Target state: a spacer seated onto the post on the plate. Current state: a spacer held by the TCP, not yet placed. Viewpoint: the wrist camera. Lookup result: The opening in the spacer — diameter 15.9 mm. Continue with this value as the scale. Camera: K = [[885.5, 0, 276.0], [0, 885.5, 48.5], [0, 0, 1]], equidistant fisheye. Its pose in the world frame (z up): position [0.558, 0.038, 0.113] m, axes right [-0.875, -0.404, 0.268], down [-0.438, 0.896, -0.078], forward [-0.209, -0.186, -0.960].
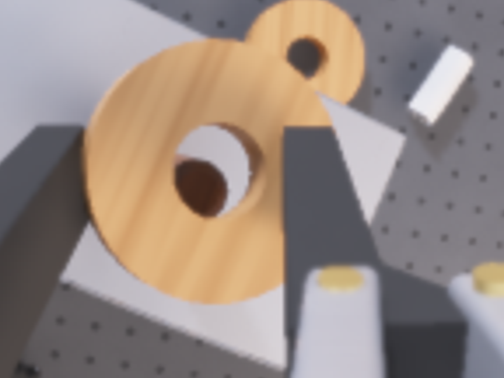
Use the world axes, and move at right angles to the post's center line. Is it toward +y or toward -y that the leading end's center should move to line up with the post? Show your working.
Move to the right ≈ -0.3 mm, along [-0.91, -0.42, 0.00]
Move toward the bottom of the picture ≈ 4.0 mm, along [-0.42, 0.91, 0.00]
y: -0.3 × -0.42 + 4.0 × 0.91 = 3.8 mm
Final answer: +y
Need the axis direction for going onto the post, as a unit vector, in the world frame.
[0.00, 0.00, -1.00]
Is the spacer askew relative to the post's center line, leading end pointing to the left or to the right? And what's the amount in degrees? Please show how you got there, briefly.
Leading end at [205, 171]
10 mm back along its center line: [223, 171]
If it were straight, that would be at [217, 175]
The difference has a component of 5.9 px to the right
At about 6.15 px/mm, that's 5.9 / 6.15 = 1.0 mm
Its back end leans asin(1.0 / 10) = 6° that way, so its leading end points to the left
Final answer: left, 6 degrees
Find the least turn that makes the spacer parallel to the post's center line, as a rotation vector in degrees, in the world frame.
[-5, 4, 0]
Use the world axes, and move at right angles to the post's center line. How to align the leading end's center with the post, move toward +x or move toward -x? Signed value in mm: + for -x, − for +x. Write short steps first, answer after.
Move to the right ≈ -0.3 mm, along [-0.91, -0.42, 0.00]
Move toward the bottom of the picture ≈ 4.0 mm, along [-0.42, 0.91, 0.00]
x: -0.3 × -0.91 + 4.0 × -0.42 = -1.4 mm
Final answer: 1.4
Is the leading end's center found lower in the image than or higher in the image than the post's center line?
higher
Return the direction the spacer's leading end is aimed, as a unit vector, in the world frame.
[0.06, 0.09, -0.99]
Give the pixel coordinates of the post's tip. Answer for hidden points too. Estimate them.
[198, 192]
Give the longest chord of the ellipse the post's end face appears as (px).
44 px
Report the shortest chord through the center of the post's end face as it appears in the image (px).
43 px
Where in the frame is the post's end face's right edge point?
[219, 192]
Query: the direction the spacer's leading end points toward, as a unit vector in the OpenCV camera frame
[-0.36, 0.13, 0.92]
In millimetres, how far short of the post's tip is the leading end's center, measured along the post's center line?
Unclear from nearly end-on: probably 0 to 8 mm. A side view would help.
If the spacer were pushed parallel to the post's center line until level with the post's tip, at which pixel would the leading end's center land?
[199, 170]
